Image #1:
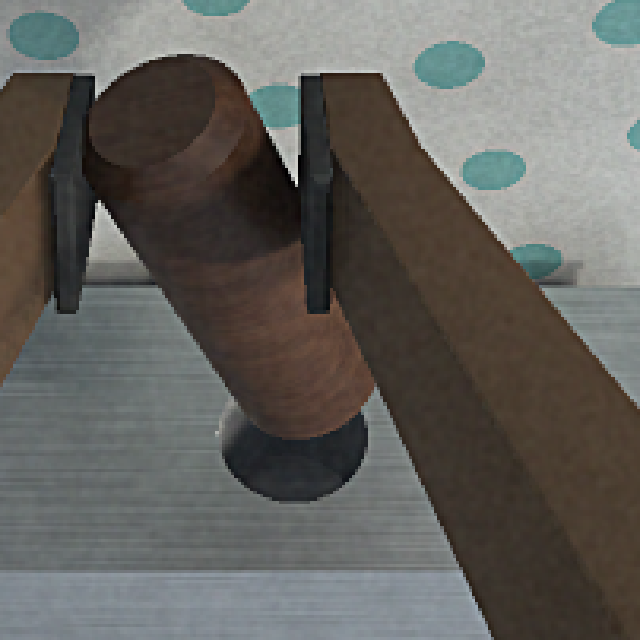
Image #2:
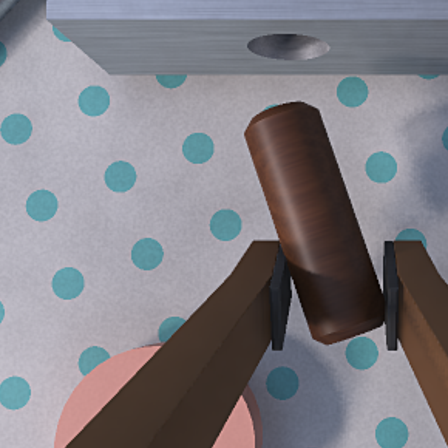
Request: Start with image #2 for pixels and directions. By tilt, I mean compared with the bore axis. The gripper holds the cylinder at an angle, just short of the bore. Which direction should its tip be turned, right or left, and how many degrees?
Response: Right, 19 degrees
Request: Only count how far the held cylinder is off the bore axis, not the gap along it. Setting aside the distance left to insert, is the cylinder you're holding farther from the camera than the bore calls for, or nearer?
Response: Nearer
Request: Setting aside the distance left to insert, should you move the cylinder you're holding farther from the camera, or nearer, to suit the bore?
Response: Farther
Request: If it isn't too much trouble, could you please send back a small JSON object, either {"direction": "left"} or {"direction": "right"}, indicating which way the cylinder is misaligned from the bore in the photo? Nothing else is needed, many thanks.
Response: {"direction": "left"}
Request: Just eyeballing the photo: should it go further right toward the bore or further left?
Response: It should go further right.
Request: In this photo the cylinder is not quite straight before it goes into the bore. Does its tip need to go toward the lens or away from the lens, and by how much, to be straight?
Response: Toward the lens, 3°
